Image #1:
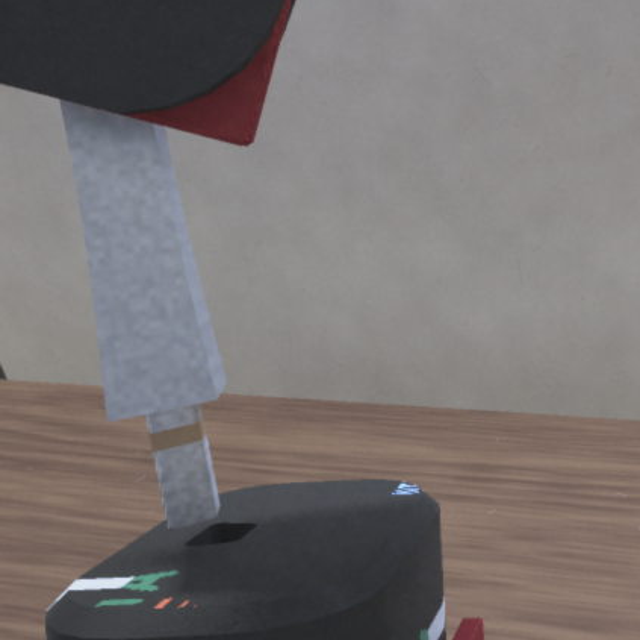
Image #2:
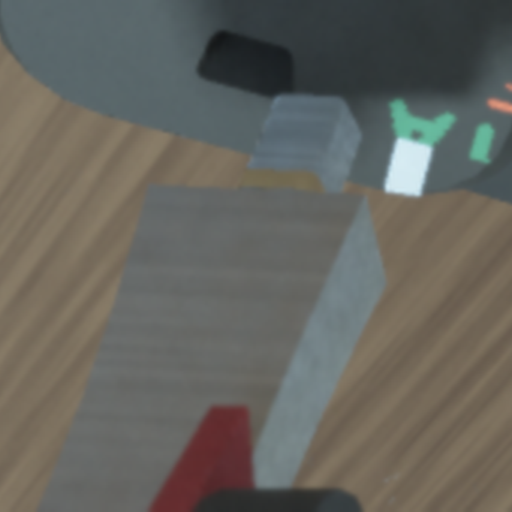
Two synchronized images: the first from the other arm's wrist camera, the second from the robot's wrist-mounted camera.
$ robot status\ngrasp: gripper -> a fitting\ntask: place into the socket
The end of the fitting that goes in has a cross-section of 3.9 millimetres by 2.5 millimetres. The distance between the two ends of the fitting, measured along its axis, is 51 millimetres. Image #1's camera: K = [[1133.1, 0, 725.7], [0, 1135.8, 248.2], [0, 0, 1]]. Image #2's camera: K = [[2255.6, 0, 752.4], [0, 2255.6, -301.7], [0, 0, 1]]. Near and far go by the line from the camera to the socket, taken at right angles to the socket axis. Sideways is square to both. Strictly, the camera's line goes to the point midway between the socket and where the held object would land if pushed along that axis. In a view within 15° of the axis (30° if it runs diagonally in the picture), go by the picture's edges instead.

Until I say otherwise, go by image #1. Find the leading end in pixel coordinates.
(195, 517)
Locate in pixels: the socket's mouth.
(223, 533)
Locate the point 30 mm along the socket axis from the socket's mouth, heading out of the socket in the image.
(191, 17)
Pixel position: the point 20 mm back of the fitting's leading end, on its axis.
(125, 161)
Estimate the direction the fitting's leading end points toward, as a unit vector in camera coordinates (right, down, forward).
[0.16, 0.98, 0.06]
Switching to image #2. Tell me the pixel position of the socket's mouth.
(248, 64)
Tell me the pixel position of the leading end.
(315, 115)
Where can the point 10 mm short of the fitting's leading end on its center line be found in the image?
(243, 298)
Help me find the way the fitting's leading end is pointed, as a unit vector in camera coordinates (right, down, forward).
[0.12, -0.57, 0.81]
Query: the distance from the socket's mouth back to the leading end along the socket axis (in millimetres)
2.0 mm
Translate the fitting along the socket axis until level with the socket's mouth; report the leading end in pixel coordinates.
(326, 86)
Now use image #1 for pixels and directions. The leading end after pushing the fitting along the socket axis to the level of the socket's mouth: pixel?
(197, 553)
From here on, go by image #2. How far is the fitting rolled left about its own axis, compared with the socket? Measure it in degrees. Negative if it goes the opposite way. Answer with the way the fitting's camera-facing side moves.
+19
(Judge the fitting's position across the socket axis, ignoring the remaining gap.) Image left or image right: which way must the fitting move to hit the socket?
Image left
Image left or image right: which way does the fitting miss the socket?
Image right
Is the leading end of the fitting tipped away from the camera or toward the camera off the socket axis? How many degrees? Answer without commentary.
toward, 8°
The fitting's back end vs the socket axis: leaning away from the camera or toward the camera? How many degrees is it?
away, 8°
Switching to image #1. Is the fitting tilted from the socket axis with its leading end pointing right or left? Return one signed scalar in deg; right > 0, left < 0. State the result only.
+7
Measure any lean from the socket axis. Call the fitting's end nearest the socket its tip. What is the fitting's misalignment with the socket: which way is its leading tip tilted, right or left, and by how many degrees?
Right, 7 degrees
